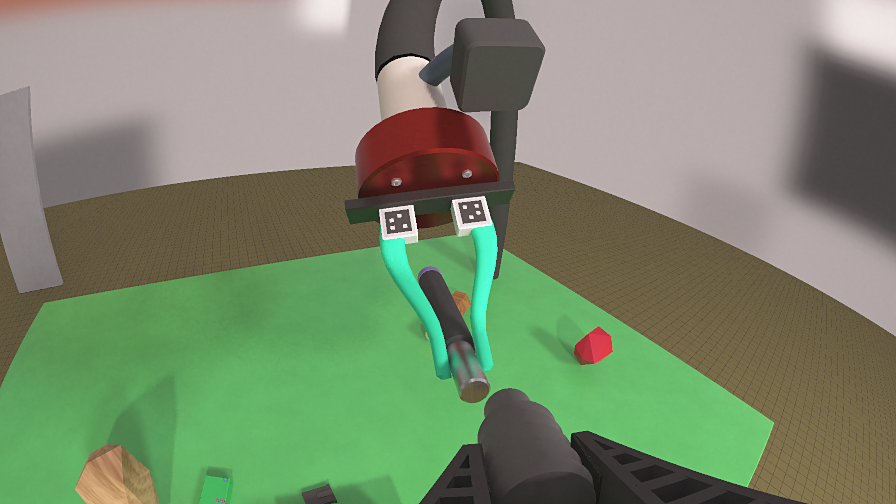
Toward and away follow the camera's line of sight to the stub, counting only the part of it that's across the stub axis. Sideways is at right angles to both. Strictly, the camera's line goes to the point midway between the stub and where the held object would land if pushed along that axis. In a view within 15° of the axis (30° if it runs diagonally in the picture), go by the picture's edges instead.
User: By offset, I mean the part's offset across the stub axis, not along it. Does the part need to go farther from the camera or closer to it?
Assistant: Closer to the camera, by 4.5 mm.
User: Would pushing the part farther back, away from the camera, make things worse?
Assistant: Yes
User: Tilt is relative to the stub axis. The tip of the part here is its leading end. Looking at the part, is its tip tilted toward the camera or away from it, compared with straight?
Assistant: away
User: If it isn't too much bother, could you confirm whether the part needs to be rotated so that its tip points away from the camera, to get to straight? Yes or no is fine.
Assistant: No
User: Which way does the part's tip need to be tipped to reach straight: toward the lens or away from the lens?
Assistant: Toward the lens, by 19.2°.
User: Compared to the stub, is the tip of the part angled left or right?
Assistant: Right.
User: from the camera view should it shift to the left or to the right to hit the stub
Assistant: to the left
